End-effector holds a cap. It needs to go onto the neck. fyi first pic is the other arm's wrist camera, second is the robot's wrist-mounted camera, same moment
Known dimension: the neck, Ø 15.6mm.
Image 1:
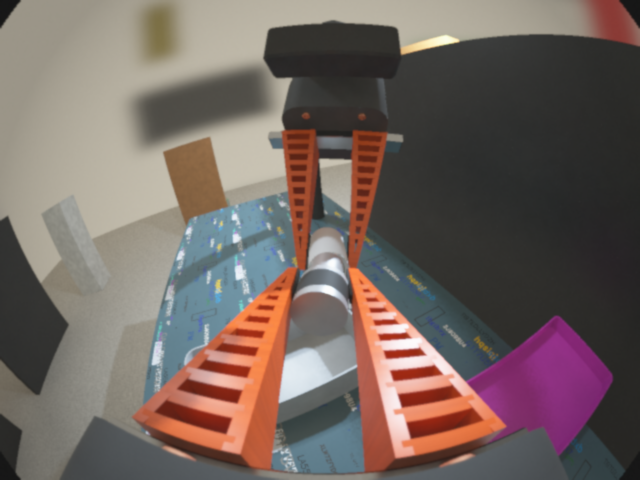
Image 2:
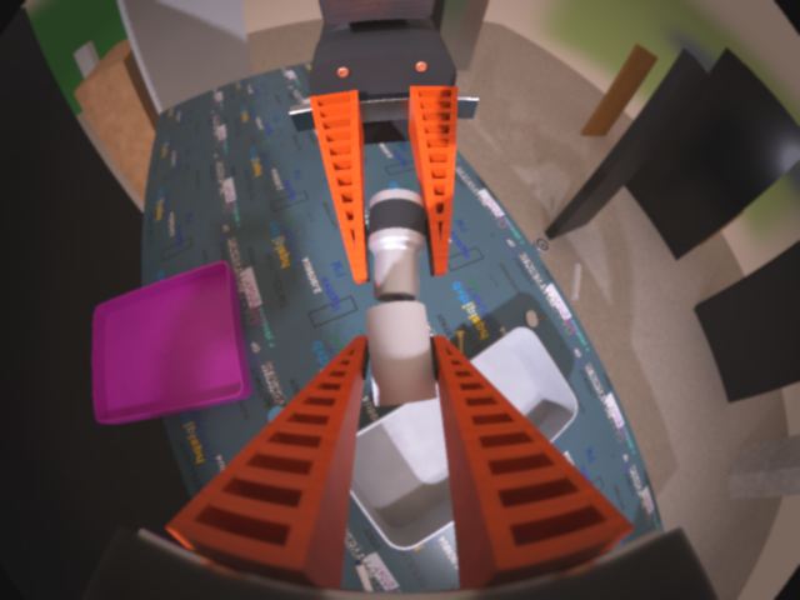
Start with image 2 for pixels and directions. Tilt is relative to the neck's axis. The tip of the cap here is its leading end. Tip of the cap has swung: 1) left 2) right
1
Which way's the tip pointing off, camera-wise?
Away from the camera.
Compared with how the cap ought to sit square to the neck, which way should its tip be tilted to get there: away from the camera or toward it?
Toward it
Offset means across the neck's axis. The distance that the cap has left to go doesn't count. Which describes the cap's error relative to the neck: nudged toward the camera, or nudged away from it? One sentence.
It's nudged away from the camera.
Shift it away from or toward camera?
Toward
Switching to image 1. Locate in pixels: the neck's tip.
[327, 266]
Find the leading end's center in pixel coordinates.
[328, 270]
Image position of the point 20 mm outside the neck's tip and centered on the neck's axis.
[330, 249]
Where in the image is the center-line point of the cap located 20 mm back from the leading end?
[327, 251]
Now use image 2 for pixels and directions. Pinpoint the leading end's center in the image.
[394, 309]
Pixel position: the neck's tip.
[396, 298]
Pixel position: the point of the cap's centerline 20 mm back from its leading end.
[401, 366]
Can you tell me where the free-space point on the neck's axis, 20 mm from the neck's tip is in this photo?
[396, 357]
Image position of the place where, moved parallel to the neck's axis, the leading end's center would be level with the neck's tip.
[395, 301]
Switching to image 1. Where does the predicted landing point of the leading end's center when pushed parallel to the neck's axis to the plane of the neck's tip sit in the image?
[328, 273]
